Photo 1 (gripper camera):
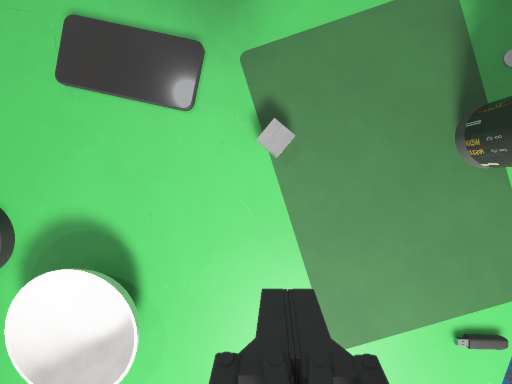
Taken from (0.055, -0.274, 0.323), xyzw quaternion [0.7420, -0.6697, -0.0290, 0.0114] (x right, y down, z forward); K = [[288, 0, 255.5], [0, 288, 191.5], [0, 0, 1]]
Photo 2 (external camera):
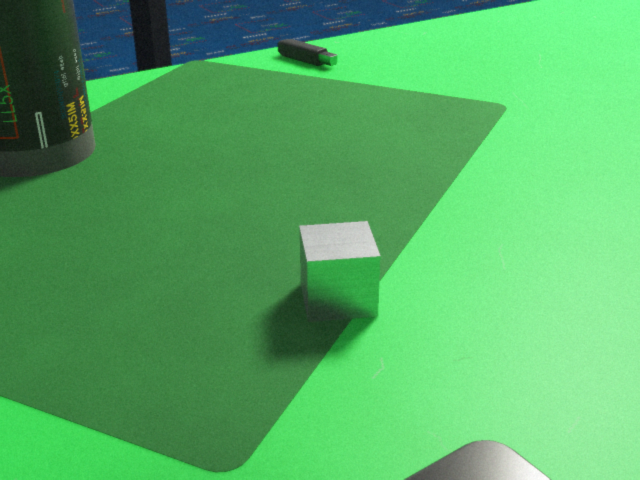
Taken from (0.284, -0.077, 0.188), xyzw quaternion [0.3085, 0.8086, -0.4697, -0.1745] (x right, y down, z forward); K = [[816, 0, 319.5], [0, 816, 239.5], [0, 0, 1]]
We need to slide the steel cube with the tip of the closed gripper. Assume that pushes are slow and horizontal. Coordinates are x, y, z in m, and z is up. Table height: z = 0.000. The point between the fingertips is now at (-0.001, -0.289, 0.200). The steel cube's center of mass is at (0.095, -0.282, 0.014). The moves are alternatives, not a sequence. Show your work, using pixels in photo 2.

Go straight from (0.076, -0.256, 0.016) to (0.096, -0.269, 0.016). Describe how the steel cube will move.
Center of mass: (338, 270)
Path: (419, 275) to (358, 280)
Looking along the push, its line passes 0.011 m left of the center of mass.
Pushing on the left turns it clockwise.
Answer: It slides, and turns clockwise by about 35° (seen from above).

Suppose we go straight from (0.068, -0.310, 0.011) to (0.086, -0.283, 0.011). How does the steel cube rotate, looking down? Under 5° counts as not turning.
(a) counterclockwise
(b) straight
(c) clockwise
Center of mass: (338, 270)
Path: (341, 229) to (353, 267)
Looking along the push, its line passes 0.007 m left of the center of mass.
Pushing on the left turns it clockwise.
Answer: c
